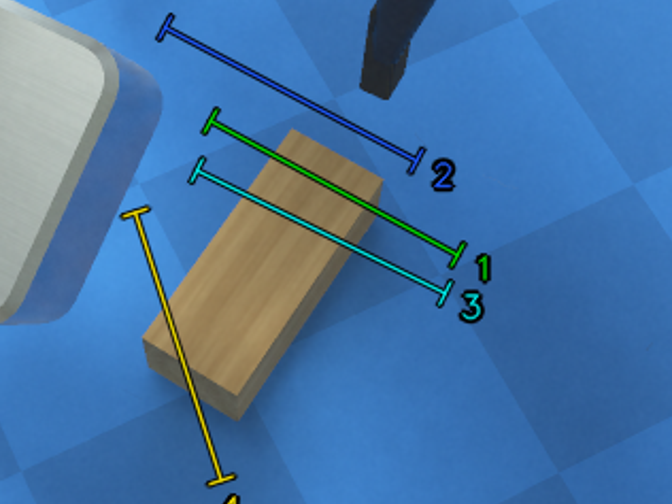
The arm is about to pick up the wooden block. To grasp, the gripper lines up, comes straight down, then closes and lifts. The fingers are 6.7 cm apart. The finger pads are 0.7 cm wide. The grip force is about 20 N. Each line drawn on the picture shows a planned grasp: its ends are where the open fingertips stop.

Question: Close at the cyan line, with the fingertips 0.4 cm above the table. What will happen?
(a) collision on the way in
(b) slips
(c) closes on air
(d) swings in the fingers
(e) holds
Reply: e
